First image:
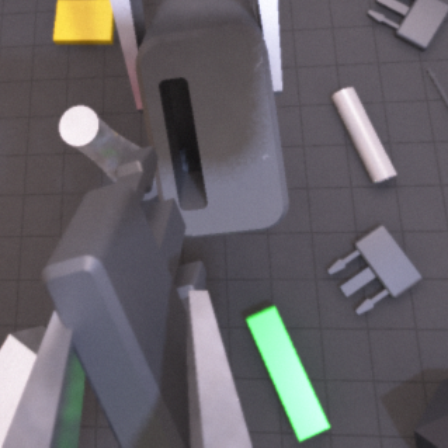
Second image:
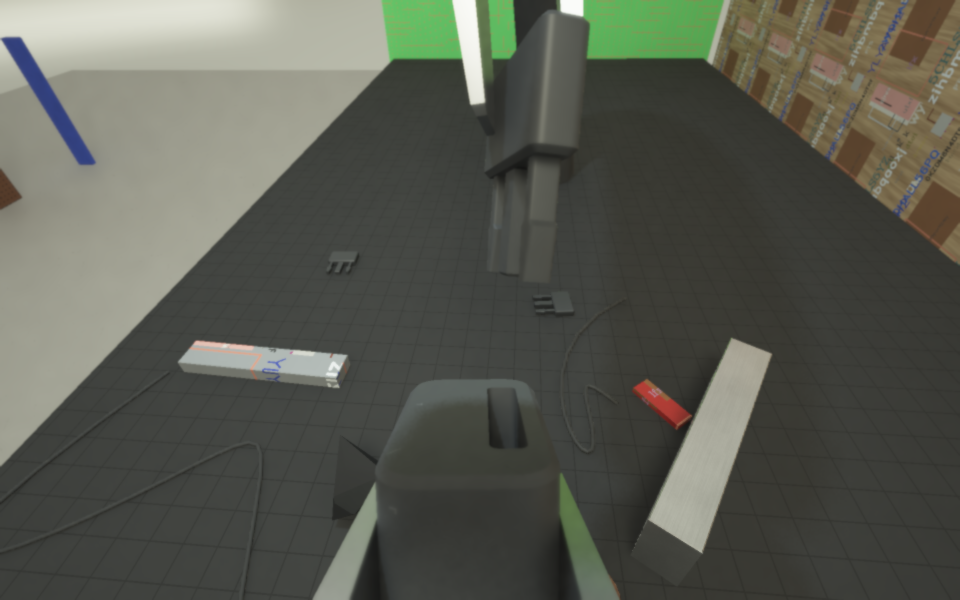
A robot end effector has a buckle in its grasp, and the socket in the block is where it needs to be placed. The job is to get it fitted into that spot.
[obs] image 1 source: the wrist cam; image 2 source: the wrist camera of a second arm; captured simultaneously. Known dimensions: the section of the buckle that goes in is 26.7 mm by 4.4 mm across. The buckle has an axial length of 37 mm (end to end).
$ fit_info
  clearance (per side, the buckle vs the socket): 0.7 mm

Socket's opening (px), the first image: (183, 145)
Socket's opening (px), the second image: (504, 412)
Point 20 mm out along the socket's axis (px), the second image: (503, 301)
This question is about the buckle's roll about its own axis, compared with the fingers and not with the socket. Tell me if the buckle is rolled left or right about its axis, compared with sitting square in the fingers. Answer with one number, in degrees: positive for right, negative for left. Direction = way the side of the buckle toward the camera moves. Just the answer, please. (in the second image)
22.3
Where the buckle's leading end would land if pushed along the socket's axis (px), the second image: (514, 409)
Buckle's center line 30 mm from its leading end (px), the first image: (131, 344)
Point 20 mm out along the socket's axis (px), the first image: (179, 191)
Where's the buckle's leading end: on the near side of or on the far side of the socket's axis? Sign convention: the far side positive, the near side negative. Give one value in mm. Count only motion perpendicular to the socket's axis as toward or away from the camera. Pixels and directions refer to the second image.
1.6
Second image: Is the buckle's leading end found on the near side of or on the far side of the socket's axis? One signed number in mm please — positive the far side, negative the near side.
1.6
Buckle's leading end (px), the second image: (513, 275)
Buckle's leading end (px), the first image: (168, 214)
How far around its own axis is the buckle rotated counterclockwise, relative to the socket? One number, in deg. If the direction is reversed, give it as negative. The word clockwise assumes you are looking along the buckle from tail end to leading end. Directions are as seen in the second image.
12.5
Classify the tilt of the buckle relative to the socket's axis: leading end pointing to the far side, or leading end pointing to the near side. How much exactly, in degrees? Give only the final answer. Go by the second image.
Near side, 0.8 deg
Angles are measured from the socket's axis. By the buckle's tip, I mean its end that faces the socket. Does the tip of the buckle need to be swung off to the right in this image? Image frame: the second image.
Yes.
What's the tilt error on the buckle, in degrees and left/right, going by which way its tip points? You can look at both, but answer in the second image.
4.8° left
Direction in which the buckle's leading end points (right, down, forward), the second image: [-0.07, 0.99, 0.12]
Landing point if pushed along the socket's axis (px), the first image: (175, 153)
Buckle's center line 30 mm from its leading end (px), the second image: (528, 97)
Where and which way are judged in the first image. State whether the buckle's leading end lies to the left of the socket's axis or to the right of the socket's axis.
Left
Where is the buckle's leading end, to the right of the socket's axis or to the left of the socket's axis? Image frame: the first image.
Left
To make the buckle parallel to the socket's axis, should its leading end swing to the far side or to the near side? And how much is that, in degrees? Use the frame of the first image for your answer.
Far side, 1.8 deg
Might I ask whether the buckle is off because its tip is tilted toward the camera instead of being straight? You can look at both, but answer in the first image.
Yes
